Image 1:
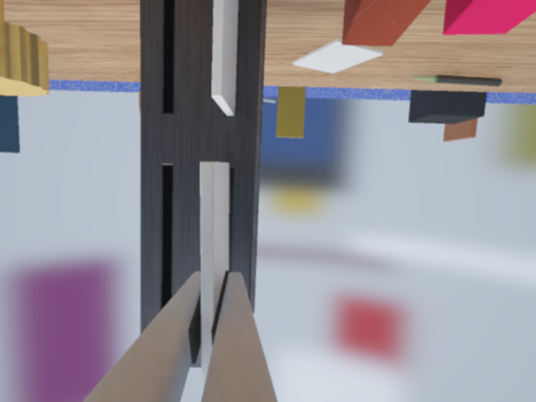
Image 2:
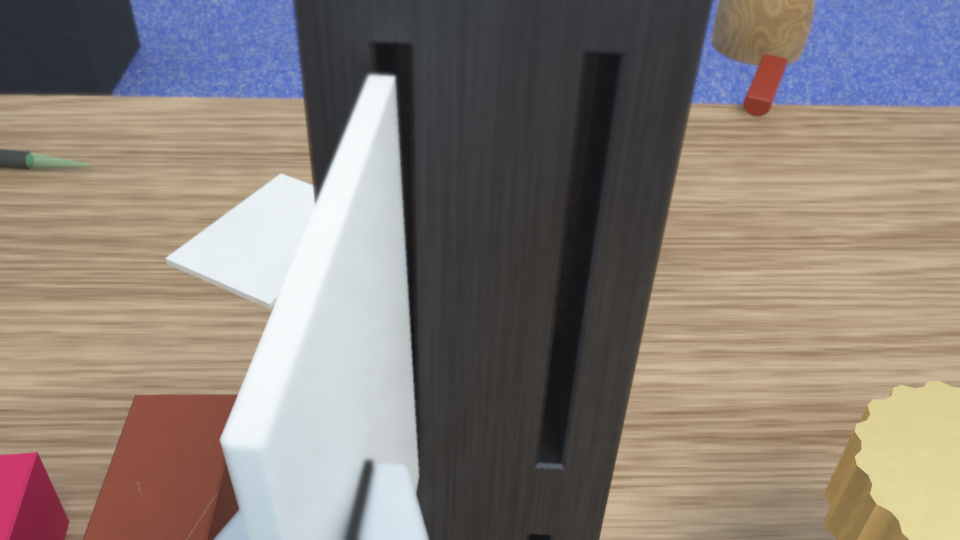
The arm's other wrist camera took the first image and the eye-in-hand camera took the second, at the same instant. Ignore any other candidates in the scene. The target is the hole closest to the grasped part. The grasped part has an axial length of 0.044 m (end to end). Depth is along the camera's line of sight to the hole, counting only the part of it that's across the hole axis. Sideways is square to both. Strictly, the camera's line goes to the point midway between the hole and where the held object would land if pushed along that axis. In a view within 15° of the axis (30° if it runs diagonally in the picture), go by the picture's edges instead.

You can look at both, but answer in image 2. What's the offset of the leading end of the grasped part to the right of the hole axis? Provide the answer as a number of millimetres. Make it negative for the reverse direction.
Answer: 0

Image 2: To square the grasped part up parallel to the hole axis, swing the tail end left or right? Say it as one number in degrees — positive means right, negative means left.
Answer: 3

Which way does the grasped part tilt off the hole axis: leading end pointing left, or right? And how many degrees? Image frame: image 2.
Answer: 3° right

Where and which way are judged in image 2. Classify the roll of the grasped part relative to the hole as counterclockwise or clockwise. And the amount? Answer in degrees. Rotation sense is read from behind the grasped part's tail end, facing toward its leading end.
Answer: 2° counterclockwise

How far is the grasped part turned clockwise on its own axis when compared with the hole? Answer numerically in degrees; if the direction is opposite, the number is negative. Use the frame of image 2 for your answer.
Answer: -2

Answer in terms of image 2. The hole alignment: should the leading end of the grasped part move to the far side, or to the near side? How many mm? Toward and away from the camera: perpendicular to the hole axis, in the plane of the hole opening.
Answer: 2 mm to the near side

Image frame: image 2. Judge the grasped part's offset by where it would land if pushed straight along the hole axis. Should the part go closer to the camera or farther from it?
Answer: Closer
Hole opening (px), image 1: (225, 258)
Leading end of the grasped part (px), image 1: (225, 253)
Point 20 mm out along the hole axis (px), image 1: (216, 278)
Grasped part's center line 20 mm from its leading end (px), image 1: (219, 273)
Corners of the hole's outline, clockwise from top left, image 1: (223, 167), (233, 167), (227, 343), (218, 342)
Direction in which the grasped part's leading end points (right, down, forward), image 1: [-0.06, -0.11, 0.99]
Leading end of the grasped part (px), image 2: (398, 312)
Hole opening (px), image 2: (399, 292)
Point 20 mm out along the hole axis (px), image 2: (377, 425)
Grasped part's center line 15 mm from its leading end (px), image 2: (375, 409)
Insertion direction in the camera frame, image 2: [0.04, -0.64, 0.77]
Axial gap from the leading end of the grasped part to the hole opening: 1 mm
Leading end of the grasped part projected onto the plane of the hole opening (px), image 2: (400, 305)
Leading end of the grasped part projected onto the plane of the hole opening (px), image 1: (225, 252)

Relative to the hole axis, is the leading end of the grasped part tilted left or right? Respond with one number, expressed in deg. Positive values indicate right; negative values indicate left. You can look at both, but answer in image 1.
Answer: -3

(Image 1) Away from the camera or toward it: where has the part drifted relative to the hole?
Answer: Toward it

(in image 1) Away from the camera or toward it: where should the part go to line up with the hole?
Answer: Away from it
